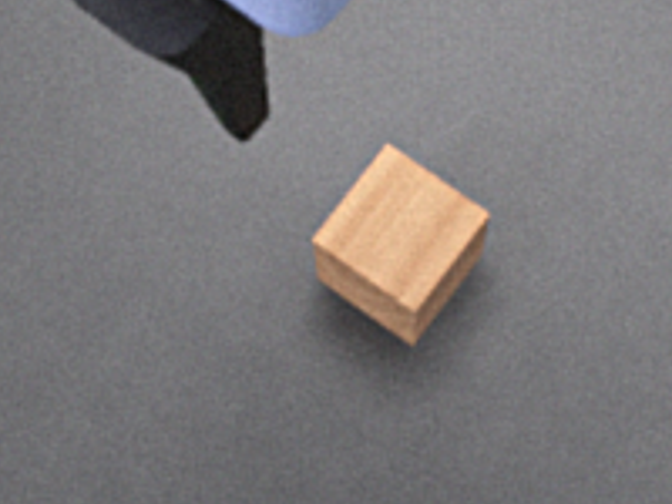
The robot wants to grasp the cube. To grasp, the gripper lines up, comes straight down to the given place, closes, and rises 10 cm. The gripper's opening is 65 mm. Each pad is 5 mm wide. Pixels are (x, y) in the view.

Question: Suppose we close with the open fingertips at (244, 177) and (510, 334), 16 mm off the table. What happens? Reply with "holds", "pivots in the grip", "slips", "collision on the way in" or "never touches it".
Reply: holds
